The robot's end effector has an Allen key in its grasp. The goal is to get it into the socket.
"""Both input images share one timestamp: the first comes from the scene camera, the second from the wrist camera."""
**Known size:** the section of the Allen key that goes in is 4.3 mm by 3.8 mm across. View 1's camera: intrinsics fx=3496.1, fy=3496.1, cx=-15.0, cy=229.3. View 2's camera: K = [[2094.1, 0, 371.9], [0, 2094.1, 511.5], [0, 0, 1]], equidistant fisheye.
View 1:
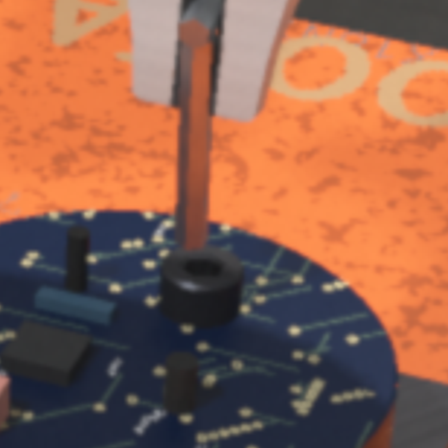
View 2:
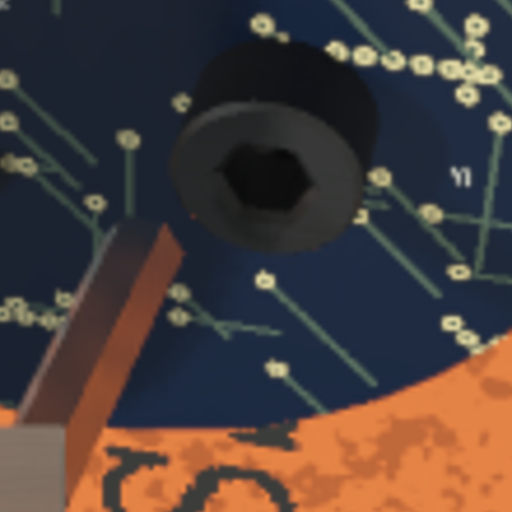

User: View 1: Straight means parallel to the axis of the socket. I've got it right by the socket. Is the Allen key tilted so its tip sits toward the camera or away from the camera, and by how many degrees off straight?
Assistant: Tip away from the camera, 5°
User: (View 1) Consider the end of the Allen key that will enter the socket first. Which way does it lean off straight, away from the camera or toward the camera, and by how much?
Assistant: Away from the camera, 5°
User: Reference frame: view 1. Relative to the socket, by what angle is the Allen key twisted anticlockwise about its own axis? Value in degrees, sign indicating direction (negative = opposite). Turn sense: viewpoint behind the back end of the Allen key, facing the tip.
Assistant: 0
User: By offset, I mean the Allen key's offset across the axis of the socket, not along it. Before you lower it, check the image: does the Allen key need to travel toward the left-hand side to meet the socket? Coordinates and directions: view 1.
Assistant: No
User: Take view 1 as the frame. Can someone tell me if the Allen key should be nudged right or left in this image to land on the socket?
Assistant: It should be nudged right.
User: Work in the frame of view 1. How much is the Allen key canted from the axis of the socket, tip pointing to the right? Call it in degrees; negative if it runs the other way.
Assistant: 1
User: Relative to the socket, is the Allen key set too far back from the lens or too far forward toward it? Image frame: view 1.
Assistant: Too far forward toward the lens, 4.9 mm.
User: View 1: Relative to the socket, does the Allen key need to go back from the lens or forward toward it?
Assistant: Back from the lens, 4.9 mm.
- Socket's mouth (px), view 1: [202, 264]
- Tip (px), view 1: [190, 242]
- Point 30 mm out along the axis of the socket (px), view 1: [217, 59]
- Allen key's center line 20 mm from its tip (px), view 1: [196, 111]
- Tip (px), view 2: [146, 242]
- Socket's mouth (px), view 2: [265, 184]
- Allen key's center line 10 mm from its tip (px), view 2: [83, 372]
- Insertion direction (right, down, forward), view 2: [0.15, -0.74, 0.66]
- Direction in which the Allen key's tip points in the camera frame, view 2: [0.24, -0.73, 0.65]
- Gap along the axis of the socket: 6.3 mm
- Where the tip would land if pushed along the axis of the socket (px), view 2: [171, 167]
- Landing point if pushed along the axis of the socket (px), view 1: [187, 284]
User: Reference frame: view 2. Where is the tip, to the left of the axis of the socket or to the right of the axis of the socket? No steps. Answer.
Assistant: Left
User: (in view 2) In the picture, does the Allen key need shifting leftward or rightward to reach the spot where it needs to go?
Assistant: It needs shifting rightward.
